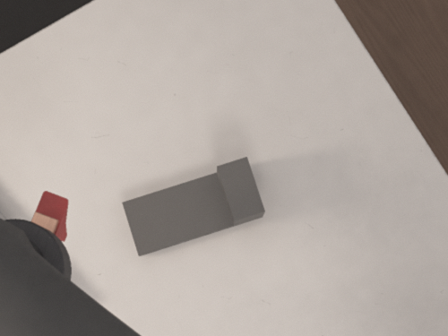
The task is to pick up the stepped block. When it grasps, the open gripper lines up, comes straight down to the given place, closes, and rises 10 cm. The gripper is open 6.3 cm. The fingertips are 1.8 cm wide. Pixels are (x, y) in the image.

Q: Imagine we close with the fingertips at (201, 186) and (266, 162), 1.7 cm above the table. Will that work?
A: Yes
